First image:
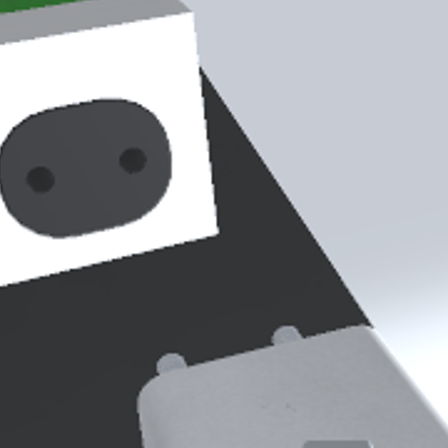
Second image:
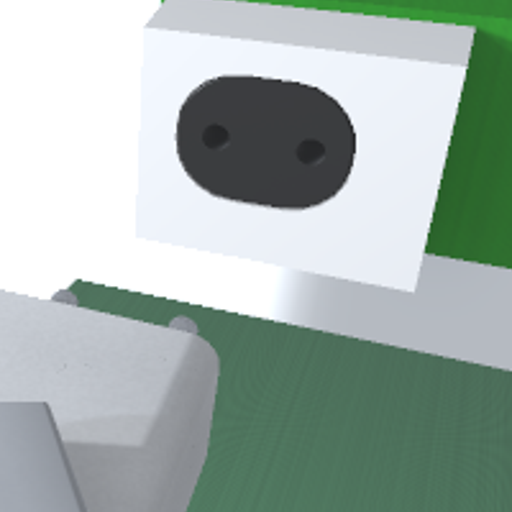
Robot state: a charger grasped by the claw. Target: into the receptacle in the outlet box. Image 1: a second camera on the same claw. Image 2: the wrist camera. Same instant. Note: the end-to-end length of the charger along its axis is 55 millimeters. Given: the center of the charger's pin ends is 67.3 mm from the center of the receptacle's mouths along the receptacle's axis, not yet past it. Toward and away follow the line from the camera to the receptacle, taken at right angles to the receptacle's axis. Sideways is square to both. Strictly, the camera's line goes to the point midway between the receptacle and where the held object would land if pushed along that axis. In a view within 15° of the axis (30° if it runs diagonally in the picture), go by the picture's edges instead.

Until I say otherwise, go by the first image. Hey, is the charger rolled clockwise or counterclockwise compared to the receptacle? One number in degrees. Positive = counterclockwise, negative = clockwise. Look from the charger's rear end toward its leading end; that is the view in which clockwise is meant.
-1
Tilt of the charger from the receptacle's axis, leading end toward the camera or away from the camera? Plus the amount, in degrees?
Toward, 2°
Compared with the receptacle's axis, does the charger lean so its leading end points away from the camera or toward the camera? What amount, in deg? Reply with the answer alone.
Toward, 2°
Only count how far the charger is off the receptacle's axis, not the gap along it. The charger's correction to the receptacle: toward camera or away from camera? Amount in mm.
Toward camera, 5.8 mm.
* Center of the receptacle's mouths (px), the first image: (87, 170)
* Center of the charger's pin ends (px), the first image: (227, 349)
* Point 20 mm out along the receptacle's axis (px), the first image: (110, 211)
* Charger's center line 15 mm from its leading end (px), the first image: (259, 405)
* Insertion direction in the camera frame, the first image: [-0.39, -0.52, 0.76]
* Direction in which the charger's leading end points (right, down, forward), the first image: [-0.38, -0.55, 0.74]
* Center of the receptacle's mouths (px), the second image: (262, 144)
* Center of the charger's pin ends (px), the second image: (124, 312)
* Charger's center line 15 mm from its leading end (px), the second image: (92, 369)
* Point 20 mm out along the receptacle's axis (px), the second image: (238, 193)
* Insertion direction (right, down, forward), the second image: [0.40, -0.56, 0.72]
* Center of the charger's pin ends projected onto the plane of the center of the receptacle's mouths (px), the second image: (230, 122)
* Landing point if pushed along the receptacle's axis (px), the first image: (122, 180)
